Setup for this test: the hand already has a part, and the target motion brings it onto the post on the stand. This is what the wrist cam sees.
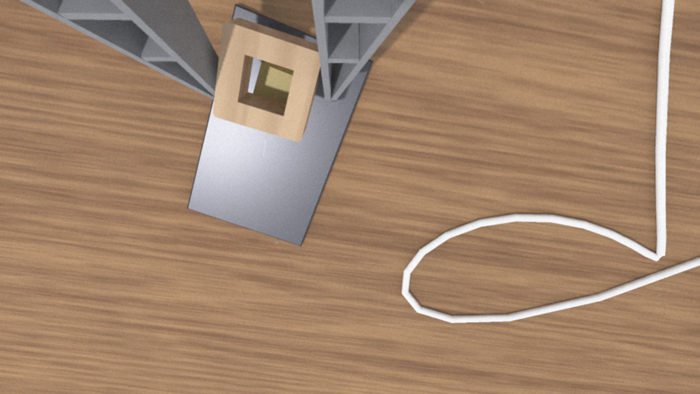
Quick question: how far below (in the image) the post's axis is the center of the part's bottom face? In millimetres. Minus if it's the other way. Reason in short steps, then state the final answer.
Leading end at [273, 77], post at [275, 91]
Gap along the axis ≈ 4.4 mm
Pushed straight on, it lands at [276, 75]
Its miss has a component of 15.3 px up in the image
Scale that way ≈ 3.72 px/mm
Offset = 15.3 / 3.72 = 4.1 mm
Final answer: -4.1

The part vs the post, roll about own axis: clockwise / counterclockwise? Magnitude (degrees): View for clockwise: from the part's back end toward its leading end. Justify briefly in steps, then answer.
Across its leading end, its midline runs from [229, 63] to [315, 91]
Matched to the post, that would run from [230, 60] to [315, 93]
So it's rolled about 4° counterclockwise
Final answer: counterclockwise, 4°

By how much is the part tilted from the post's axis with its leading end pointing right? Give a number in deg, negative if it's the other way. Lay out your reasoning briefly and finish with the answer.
Leading end at [273, 77]
10 mm back along its center line: [264, 87]
If it were straight, that would be at [265, 81]
The difference has a component of 1.8 px left
At about 4.1 px/mm, that's 1.8 / 4.1 = 0.4 mm
Its back end leans asin(0.4 / 10) = 2° that way, so its leading end points right
Final answer: +2

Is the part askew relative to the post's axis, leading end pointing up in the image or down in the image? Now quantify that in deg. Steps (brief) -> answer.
Leading end at [273, 77]
10 mm back along its center line: [264, 87]
If it were straight, that would be at [265, 81]
The difference has a component of 6.2 px down in the image
At about 4.28 px/mm, that's 6.2 / 4.28 = 1.4 mm
Its back end leans asin(1.4 / 10) = 8° that way, so its leading end points up in the image
Final answer: up, 8°

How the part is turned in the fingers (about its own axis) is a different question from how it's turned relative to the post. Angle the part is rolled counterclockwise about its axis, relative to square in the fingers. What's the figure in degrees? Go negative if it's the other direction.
-16

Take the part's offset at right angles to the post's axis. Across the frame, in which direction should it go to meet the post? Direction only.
left

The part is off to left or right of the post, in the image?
Right

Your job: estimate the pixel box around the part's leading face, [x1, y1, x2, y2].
[224, 16, 327, 130]

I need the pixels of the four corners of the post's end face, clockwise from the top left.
[261, 63], [301, 78], [288, 117], [250, 102]

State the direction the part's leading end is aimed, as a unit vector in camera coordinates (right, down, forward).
[0.05, -0.52, 0.85]

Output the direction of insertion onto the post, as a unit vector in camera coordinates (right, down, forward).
[0.00, -0.39, 0.92]
